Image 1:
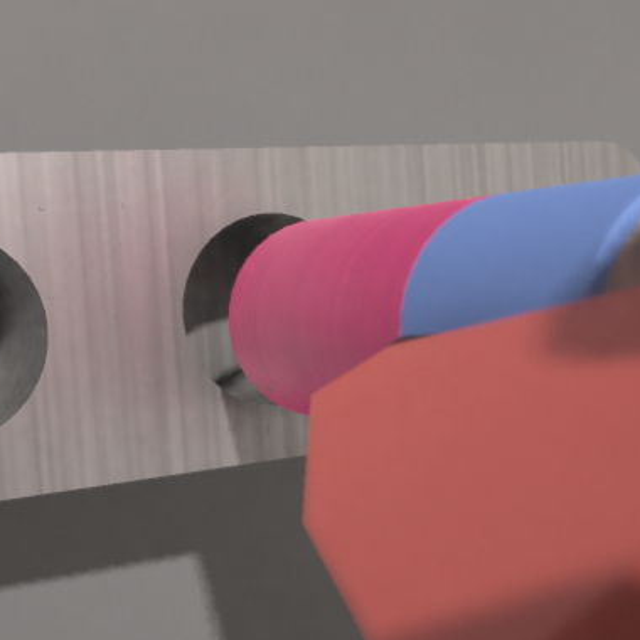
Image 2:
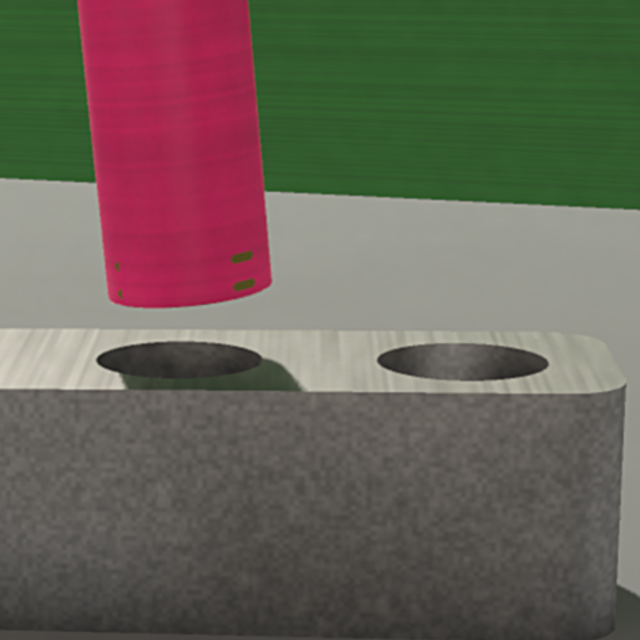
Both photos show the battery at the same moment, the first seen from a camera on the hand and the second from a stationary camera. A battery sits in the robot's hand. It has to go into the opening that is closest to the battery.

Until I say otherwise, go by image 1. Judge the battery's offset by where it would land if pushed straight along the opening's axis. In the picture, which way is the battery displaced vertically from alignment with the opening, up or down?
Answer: Down
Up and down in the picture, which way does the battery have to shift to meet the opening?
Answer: Up
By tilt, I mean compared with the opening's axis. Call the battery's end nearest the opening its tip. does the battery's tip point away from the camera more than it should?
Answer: yes
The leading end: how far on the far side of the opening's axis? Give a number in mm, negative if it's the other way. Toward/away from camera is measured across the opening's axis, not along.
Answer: 2
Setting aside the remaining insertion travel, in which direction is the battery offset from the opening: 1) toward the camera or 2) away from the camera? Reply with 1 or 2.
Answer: 2
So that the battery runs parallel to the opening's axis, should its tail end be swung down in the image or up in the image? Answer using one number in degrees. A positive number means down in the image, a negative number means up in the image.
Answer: -0.5
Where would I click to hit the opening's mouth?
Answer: (274, 308)
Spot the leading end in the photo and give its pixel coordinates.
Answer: (322, 317)
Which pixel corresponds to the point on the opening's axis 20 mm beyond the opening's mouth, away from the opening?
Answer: (356, 309)
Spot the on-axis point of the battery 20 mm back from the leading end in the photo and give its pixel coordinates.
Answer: (398, 321)
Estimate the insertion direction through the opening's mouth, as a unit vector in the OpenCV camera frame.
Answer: [-0.52, 0.00, 0.85]
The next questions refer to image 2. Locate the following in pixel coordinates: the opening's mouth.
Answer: (179, 359)
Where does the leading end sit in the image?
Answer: (190, 292)
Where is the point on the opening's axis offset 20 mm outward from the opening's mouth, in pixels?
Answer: (178, 205)
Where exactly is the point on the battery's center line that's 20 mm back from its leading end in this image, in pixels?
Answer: (175, 136)
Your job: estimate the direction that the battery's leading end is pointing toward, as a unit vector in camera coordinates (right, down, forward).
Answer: [0.11, 0.97, 0.23]
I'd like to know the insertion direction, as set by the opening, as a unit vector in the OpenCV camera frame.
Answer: [0.02, 0.97, 0.24]
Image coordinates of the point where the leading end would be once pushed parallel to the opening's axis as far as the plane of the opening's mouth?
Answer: (190, 361)
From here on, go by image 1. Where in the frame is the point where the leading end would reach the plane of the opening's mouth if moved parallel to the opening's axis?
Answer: (287, 317)
